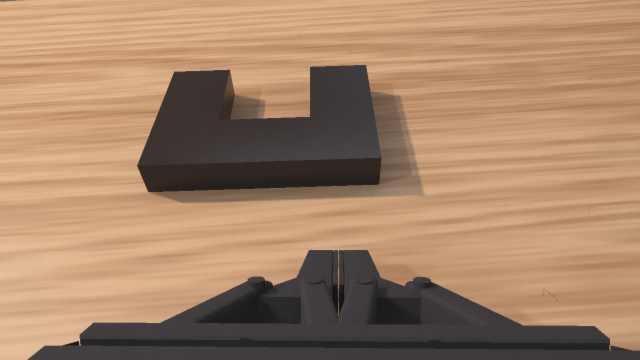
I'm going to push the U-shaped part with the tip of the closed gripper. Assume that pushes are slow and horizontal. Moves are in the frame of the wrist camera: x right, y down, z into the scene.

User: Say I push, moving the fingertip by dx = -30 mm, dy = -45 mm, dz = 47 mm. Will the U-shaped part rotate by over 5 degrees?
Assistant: No

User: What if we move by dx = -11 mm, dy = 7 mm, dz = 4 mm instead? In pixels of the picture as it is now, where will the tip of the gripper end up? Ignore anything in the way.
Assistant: (307, 281)

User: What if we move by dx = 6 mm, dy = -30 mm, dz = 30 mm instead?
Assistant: (349, 176)

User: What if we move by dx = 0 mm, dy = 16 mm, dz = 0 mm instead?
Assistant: (338, 309)

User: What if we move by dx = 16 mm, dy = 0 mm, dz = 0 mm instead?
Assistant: (383, 263)
